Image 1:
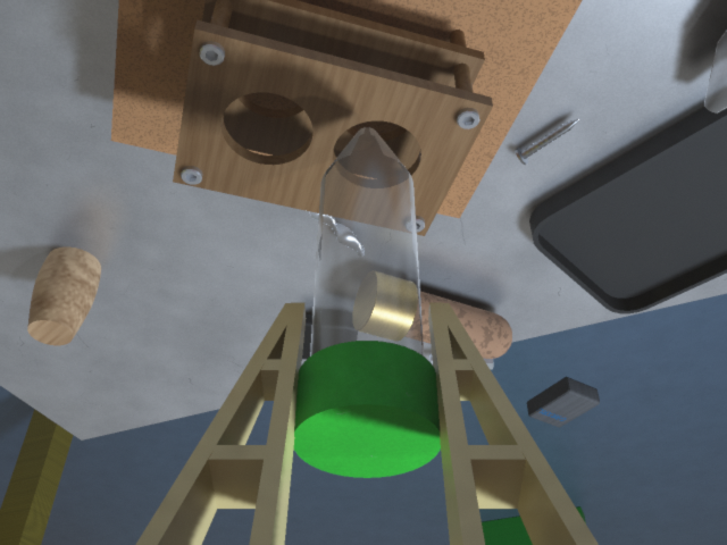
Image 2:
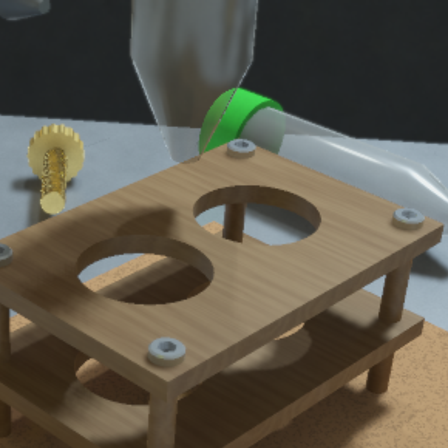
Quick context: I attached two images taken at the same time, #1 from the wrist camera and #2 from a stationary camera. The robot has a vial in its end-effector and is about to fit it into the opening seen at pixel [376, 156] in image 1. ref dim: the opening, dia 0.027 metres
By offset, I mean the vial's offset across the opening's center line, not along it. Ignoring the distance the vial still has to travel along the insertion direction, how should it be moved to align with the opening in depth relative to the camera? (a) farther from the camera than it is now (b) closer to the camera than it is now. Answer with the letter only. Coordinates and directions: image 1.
a
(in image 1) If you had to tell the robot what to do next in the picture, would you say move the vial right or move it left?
I'd say move it right.
